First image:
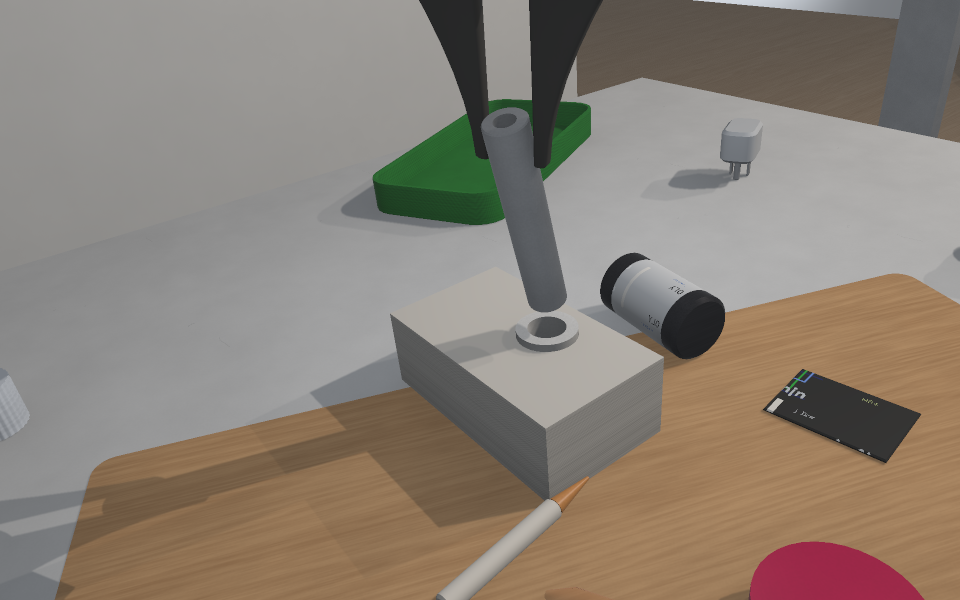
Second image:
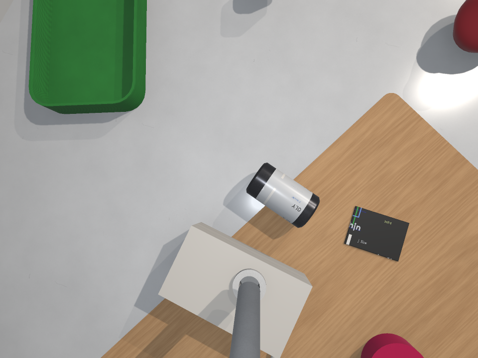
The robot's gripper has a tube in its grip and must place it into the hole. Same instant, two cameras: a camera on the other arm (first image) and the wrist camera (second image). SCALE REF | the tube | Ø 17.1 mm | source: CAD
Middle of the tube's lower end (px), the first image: (547, 297)
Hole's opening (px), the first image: (546, 327)
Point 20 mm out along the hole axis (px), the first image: (544, 288)
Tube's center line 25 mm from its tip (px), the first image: (537, 256)
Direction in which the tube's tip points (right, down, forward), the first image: [0.23, 0.67, 0.70]
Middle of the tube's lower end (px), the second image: (249, 291)
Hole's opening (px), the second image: (249, 286)
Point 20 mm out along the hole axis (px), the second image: (248, 295)
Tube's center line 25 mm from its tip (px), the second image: (247, 314)
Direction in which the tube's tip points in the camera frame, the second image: [0.08, -0.22, 0.97]
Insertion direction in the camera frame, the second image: [0.07, 0.08, 0.99]
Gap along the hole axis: 15 mm
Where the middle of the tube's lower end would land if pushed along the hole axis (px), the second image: (249, 285)
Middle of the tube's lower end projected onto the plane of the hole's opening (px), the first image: (548, 326)
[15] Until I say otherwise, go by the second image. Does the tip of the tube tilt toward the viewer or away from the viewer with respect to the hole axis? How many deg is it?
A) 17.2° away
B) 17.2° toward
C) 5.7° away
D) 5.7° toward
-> B
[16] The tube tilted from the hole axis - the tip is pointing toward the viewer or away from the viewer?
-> Toward
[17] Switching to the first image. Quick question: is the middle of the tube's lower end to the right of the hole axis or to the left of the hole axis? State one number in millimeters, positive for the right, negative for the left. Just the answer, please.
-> +1
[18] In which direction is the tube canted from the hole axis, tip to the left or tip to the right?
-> Right
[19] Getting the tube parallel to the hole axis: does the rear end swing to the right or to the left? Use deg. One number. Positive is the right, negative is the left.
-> +7.4
